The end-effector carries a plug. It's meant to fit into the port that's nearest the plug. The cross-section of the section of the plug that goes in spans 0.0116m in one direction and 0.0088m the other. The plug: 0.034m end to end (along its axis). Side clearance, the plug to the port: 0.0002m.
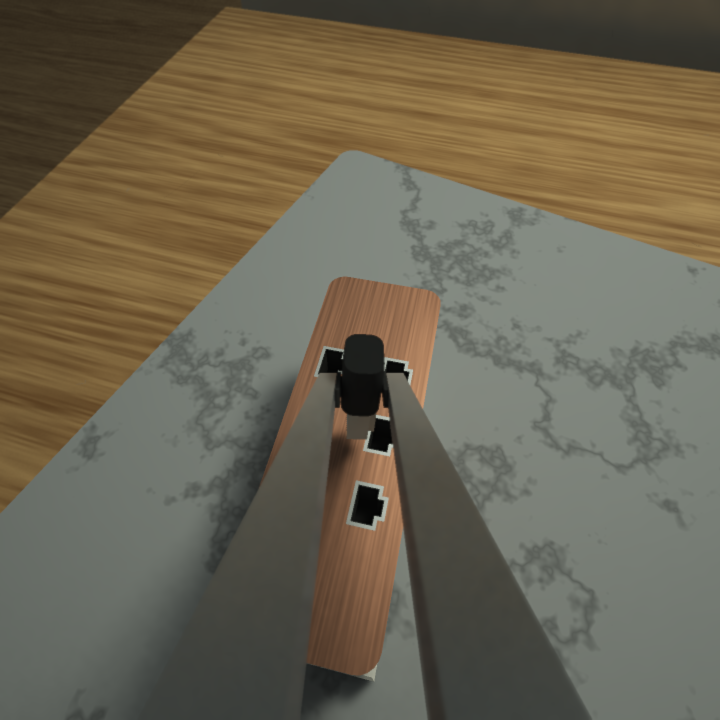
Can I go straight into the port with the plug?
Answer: Not yet. Tilt the plug's top 3.5° left and 9.8° closer to the camera, pivoting on its tip. Roll it 12.6° clockwise, as seen from its top. Move the plug 8 mm right and 2 mm farther from the camera. Then guide it straight in.
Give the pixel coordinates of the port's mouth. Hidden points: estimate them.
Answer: [380, 434]
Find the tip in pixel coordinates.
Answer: [356, 424]
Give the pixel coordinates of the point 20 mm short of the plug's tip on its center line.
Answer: [360, 385]
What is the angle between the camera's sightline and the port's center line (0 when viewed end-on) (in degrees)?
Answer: 24.5
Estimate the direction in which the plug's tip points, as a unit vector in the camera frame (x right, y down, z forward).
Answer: [-0.07, 0.68, 0.73]
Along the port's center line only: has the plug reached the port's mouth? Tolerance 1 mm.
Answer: no
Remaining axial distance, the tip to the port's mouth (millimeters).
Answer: 11 mm
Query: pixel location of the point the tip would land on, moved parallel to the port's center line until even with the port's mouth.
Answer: [356, 438]
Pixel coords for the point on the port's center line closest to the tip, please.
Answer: [381, 420]
